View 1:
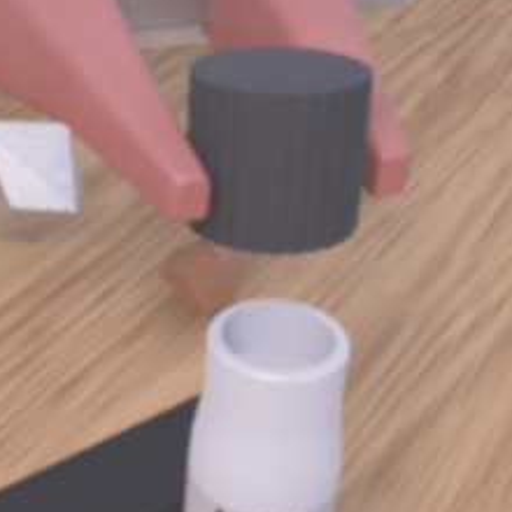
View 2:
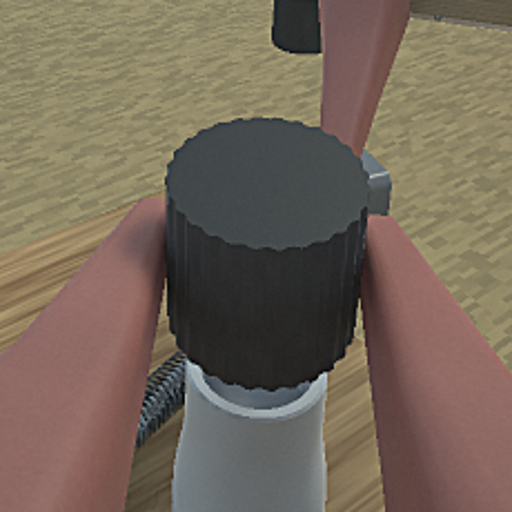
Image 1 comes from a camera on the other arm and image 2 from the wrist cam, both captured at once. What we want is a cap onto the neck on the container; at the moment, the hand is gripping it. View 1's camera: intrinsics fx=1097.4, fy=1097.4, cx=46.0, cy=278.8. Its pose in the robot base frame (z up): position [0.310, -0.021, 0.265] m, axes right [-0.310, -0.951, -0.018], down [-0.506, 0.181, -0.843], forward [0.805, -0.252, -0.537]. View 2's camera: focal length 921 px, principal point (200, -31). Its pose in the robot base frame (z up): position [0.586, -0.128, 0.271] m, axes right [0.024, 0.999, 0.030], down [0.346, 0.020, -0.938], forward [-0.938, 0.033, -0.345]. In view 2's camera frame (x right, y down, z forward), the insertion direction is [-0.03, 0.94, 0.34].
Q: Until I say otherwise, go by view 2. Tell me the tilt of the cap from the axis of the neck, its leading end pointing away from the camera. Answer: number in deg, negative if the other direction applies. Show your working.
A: Leading end at (261, 311)
20 mm back along its center line: (265, 217)
If it were straight, that would be at (267, 208)
The difference has a component of 8.3 px closer to the camera
At about 3.77 px/mm, that's 8.3 / 3.77 = 2.2 mm
Its back end leans asin(2.2 / 20) = 6° that way, so its leading end points farther from the camera
Answer: 6
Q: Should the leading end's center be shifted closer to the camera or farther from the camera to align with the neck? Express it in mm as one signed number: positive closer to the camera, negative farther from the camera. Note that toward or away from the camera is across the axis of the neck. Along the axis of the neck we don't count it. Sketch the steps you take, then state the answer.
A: View 2: leading end at (261, 311), neck at (256, 363)
View 1: leading end at (269, 219), neck at (278, 336)
Let g be the gap along the axis, d the offset away from view 2's camera, and s the offset to the right in view 2
s ≈ 0.1 mm
In view 2 it looks 8.0 mm out along the axis: 0.73 g + 0.68 d = 8.0
In view 1 it looks 20.8 mm out along the axis: 0.82 g - 0.52 d - 0.24 s = 20.8
Solving: g = 19.5 mm, d = -9.2 mm
Answer: -9.2
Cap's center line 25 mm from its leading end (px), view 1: (279, 85)
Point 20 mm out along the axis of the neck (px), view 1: (289, 242)
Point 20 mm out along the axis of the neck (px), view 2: (262, 272)
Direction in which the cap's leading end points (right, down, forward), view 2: [-0.01, 0.90, 0.45]
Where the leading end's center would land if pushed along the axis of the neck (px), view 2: (255, 403)
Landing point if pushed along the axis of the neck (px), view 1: (260, 308)
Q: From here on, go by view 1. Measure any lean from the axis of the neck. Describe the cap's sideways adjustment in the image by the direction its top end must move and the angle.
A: Right, 2°
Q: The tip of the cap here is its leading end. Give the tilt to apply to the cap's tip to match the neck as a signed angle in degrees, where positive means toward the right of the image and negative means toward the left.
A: -2°
